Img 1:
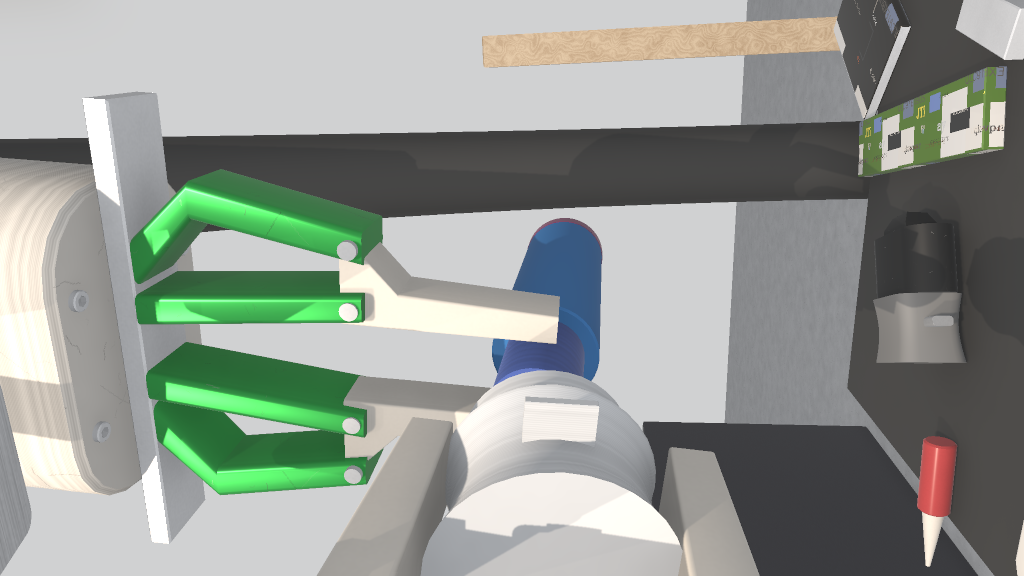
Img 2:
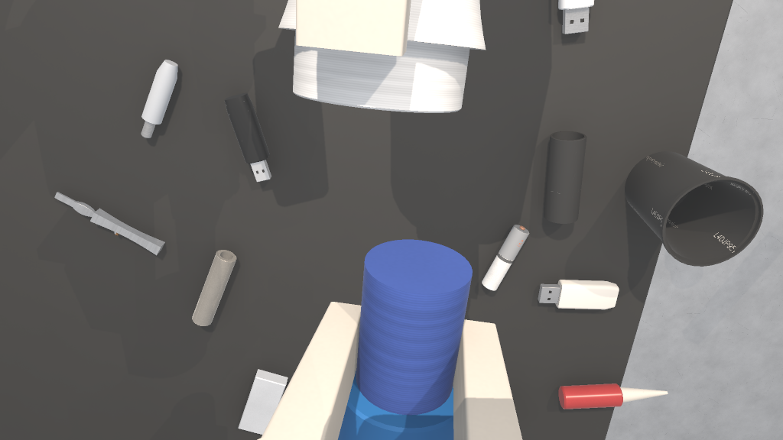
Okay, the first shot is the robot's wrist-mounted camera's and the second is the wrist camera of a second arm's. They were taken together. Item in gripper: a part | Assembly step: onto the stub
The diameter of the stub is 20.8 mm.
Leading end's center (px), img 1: x=546, y=444
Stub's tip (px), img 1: x=534, y=409
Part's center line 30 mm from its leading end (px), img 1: x=552, y=568
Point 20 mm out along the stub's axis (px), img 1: x=524, y=461
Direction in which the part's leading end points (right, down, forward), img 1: [0.02, -0.35, 0.94]
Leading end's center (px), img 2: x=377, y=100
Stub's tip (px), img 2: x=418, y=264
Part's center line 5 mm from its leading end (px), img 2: x=380, y=71
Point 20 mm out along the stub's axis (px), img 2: x=430, y=166
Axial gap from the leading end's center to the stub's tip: 2.96 cm
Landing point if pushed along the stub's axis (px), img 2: x=366, y=247
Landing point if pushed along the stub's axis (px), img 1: x=557, y=369
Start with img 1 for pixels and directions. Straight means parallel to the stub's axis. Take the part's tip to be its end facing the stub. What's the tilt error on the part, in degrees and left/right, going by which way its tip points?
6° left
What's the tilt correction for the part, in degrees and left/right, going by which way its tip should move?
6° right
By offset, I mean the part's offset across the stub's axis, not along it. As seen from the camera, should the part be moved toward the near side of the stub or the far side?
far
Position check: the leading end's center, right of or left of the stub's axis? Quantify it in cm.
Right, 0.35 cm
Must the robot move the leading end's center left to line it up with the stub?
Yes
